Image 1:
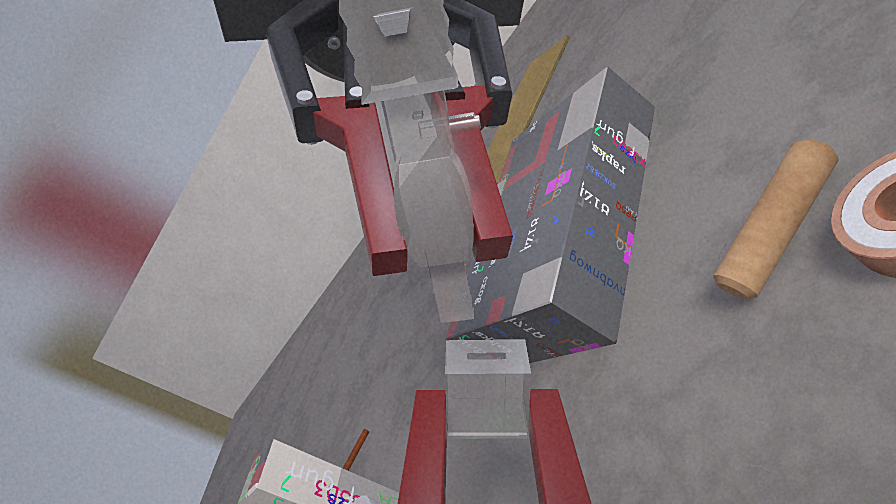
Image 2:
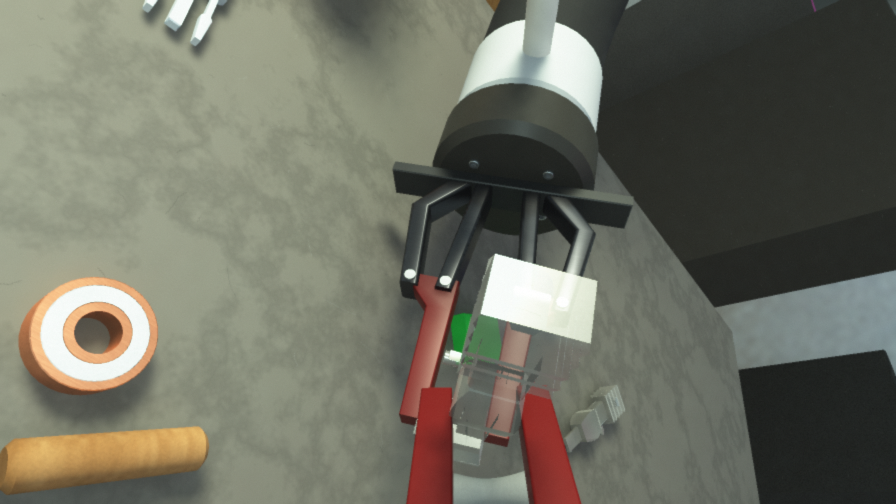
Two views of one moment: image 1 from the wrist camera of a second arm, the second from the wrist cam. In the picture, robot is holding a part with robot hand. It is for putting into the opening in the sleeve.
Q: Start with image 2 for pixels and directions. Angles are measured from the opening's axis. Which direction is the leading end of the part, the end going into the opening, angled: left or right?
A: left
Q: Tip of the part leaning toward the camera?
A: No
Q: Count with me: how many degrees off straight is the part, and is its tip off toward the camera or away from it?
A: 2 degrees, away from the camera.
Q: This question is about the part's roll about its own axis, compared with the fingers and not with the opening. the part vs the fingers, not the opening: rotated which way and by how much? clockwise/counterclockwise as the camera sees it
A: clockwise, 15°
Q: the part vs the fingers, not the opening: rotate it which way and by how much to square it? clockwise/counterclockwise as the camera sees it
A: counterclockwise, 15°
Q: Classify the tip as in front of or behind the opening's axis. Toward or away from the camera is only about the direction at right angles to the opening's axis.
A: in front
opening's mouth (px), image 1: (486, 356)
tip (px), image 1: (457, 319)
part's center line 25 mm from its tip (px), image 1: (441, 237)
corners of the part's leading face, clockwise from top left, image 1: (441, 319), (473, 315), (473, 319), (441, 323)
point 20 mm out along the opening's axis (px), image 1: (486, 292)
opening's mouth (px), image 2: (451, 419)
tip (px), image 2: (470, 433)
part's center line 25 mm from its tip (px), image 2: (483, 409)
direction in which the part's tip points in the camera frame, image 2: [-0.10, 0.54, 0.83]
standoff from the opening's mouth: 8.2 mm
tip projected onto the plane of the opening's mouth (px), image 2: (470, 441)
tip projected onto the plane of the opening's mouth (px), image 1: (458, 343)
